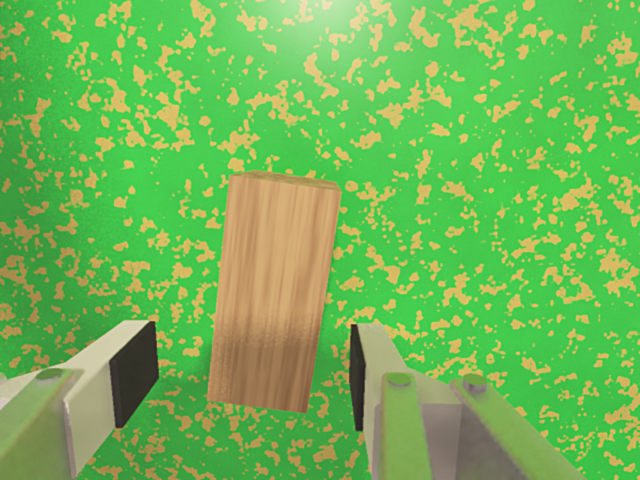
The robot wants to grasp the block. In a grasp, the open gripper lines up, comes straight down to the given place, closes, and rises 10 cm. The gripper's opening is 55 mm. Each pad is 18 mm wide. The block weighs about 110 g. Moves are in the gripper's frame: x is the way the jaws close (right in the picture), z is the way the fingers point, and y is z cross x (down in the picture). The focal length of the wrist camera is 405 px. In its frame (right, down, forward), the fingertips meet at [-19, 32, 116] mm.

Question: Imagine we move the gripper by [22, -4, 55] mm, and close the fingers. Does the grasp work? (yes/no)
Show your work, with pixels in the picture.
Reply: Open fingertips: [262, 281] and [393, 283]
Their height above the table: 31 mm
Way in: a finger hits the block at [251, 325].
Answer: no

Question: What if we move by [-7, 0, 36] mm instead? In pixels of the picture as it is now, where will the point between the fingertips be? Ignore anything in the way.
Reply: [251, 305]

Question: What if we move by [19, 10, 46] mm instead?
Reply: [320, 322]

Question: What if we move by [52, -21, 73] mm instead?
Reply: [392, 234]

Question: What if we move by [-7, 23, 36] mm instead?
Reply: [250, 362]

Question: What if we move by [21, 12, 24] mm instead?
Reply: [323, 352]

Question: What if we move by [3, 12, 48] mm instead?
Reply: [281, 322]

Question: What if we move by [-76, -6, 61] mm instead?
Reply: [99, 270]
